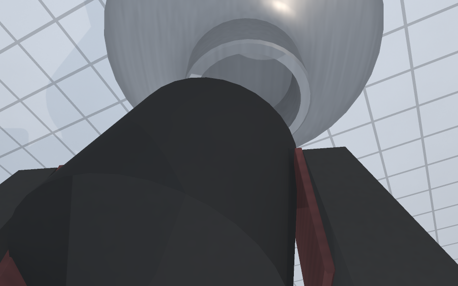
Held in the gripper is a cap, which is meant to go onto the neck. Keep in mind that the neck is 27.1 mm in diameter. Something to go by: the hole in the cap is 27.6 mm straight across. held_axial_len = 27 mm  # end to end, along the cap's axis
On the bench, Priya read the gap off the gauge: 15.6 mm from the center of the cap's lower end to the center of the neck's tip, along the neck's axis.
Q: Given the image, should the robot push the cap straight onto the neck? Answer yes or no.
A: No. Tilt the cap's back end 12° to the right and 10° away from the viewer, pivoting on its leading end. Move the cap 7.0 mm to the right and 2.0 mm toward the viewer. Then push it straight on.
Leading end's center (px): (210, 161)
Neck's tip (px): (246, 104)
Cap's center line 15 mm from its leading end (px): (181, 218)
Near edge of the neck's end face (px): (248, 43)
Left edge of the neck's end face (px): (184, 104)
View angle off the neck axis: 31°
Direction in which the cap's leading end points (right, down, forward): [0.20, -0.46, 0.86]
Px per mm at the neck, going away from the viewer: 4.2
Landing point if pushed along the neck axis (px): (213, 112)
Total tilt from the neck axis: 15°
